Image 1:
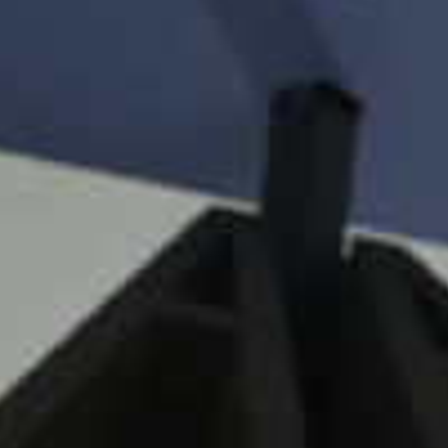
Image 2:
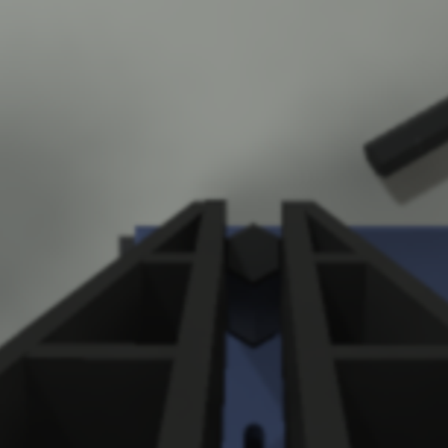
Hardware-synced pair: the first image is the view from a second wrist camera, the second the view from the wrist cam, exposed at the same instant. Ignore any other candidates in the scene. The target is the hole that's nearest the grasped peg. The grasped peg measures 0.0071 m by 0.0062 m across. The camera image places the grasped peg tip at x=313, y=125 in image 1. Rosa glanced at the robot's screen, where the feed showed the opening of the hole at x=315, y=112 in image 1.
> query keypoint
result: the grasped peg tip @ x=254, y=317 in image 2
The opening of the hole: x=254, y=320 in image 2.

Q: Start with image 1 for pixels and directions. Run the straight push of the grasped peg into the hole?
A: Yes. It's lined up and straight, so guide it straight in.
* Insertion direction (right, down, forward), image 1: [0.11, -0.81, 0.57]
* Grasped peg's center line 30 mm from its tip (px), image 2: x=253, y=260
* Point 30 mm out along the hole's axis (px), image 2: x=254, y=263
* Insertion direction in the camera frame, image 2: [0.01, 0.22, 0.97]
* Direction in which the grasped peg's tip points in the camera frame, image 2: [0.01, 0.22, 0.98]
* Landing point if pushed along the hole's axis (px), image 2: x=254, y=319
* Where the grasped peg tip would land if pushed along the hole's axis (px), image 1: x=314, y=112
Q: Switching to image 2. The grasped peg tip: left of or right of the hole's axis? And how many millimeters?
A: Right, 0.1 mm
